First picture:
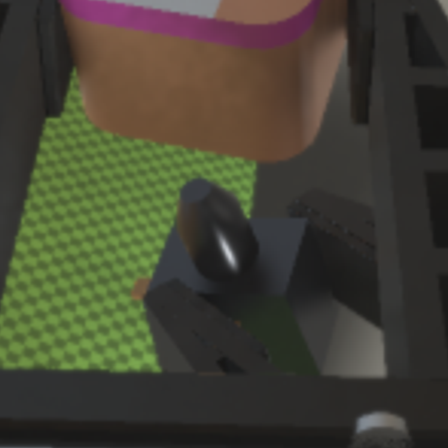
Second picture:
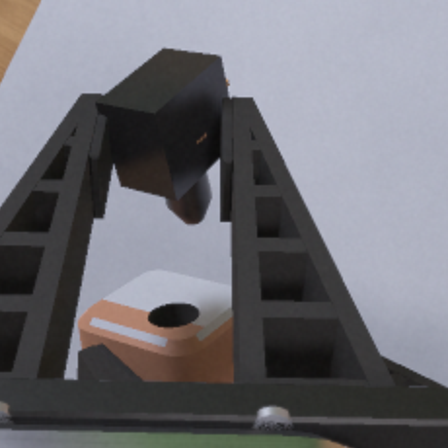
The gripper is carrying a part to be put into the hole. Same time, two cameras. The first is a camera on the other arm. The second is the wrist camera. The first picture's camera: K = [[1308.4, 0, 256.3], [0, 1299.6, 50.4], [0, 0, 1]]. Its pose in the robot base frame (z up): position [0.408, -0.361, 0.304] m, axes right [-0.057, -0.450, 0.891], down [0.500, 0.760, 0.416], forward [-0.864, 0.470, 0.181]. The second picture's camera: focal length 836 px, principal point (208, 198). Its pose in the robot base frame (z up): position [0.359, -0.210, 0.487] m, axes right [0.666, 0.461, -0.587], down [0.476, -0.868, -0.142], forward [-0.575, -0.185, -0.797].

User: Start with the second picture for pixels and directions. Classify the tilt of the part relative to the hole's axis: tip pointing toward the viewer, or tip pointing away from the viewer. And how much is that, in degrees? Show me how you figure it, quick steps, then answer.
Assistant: If it were straight, the part would be seen about 69° from end-on
It's seen about 54° from end-on
Its back end leans 69 - 54 = 15° toward the viewer, so its tip points away from the viewer
=> 15 degrees away
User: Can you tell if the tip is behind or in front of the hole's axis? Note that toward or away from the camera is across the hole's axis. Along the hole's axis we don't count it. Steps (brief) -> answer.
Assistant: The second picture: tip at (193, 218), hole at (173, 314)
The first picture: tip at (195, 189), hole at (244, 96)
Let g be the gap along the axis, d the offset away from the second picture's camera, and s the offset to the right in the second picture
s ≈ 6.8 mm
In the second picture it looks 20.8 mm out along the axis: 0.88 g + 0.47 d - 0.01 s = 20.8
In the first picture it looks 13.2 mm out along the axis: 0.65 g - 0.65 d + 0.4 s = 13.2
Solving: g = 21.1 mm, d = 4.9 mm
=> Behind
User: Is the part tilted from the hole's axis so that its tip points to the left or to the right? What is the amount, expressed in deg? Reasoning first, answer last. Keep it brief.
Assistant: Tip at (193, 218)
30 mm back along its center line: (165, 102)
If it were straight, that would be at (181, 86)
The difference has a component of 17.9 px to the left
At about 4.83 px/mm, that's 17.9 / 4.83 = 3.7 mm
Its back end leans asin(3.7 / 30) = 7° that way, so its tip points to the right
=> 7 degrees right
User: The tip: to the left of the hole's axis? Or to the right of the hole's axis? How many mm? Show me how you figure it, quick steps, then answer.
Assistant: Tip at (193, 218), hole at (173, 314)
Gap along the axis ≈ 21.0 mm
Pushed straight in, it lands at (201, 301)
Its miss has a component of 29.6 px to the right
Scale that way ≈ 4.36 px/mm
Offset = 29.6 / 4.36 = 6.8 mm
=> 6.8 mm right
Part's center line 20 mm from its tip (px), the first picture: (236, 274)
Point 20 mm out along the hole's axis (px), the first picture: (251, 184)
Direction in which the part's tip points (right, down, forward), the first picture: [-0.30, -0.74, -0.60]
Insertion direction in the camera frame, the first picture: [-0.05, -0.67, -0.74]
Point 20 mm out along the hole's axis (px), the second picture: (164, 233)
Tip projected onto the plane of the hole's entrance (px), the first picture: (182, 98)
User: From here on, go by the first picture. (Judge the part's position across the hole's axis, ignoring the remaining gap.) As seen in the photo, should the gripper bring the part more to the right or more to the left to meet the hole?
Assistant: It should bring it more to the right.
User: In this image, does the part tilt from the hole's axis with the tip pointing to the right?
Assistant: No
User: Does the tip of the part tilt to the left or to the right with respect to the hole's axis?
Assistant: Left
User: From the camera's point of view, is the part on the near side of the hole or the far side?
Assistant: The far side.
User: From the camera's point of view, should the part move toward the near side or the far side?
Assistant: Toward the near side.
